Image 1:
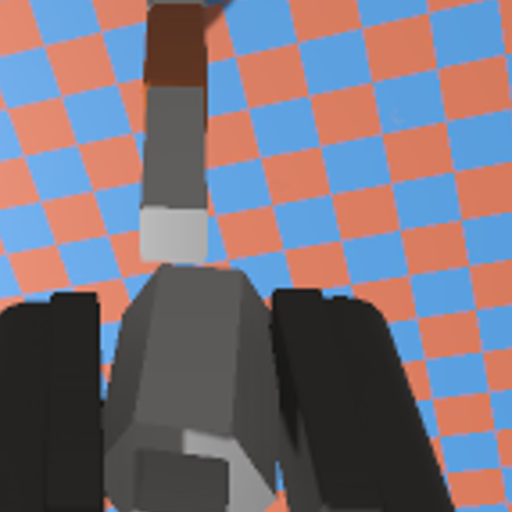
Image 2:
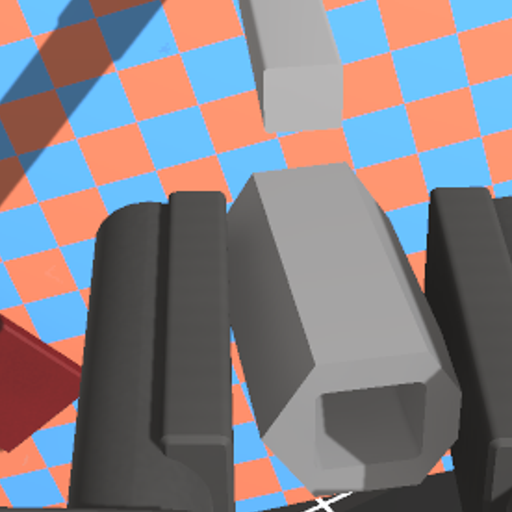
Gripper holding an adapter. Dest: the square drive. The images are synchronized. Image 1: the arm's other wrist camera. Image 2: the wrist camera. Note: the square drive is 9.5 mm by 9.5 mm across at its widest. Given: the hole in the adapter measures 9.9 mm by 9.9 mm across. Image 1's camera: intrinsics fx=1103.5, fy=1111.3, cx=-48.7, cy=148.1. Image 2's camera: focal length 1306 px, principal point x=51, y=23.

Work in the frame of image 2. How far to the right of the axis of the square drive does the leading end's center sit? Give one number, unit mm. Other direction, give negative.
-3.9
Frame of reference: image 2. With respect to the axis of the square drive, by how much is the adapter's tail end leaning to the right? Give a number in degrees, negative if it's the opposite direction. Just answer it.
+5
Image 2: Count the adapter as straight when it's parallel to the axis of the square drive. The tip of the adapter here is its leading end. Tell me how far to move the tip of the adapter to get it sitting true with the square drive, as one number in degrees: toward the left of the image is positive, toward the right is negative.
-5°
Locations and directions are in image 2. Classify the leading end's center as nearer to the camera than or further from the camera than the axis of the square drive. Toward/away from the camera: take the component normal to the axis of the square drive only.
further
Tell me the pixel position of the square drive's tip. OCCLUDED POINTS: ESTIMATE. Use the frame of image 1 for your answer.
x=173, y=235
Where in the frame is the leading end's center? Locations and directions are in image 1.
x=200, y=319
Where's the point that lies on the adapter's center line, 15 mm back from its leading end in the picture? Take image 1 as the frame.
x=190, y=402
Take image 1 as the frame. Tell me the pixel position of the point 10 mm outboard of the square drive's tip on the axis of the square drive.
x=173, y=278
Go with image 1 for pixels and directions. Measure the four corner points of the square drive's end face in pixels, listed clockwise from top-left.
x=139, y=207, x=207, y=208, x=206, y=263, x=140, y=261
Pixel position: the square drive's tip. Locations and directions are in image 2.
x=303, y=99
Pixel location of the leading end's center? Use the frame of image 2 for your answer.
x=298, y=228
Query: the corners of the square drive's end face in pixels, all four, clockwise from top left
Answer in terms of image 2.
x=263, y=68, x=343, y=63, x=342, y=128, x=264, y=133
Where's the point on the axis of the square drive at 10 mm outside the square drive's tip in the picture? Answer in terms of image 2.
x=315, y=148
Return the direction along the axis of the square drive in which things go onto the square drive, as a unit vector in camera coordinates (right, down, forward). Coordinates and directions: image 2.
[0.02, -0.51, 0.86]
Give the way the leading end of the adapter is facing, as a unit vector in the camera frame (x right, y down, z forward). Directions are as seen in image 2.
[-0.07, -0.51, 0.86]
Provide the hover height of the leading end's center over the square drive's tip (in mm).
21.1 mm
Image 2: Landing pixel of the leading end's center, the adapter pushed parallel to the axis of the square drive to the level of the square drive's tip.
x=274, y=116
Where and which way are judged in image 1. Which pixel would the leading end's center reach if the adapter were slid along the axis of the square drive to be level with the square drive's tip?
x=198, y=223
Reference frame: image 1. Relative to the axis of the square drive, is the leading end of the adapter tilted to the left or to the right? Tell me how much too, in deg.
right, 5°
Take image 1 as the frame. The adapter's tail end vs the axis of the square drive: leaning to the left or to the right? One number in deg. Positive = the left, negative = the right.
+5
